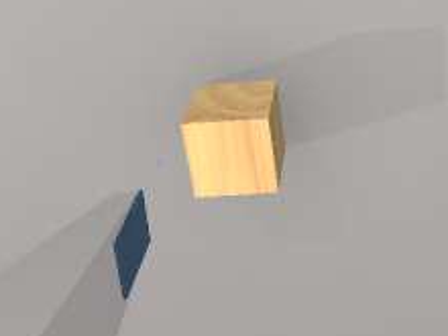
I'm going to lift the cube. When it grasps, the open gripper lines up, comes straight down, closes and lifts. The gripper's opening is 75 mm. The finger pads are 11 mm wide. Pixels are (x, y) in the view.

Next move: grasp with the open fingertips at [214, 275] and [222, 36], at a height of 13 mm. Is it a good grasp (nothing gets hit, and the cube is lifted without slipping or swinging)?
Yes
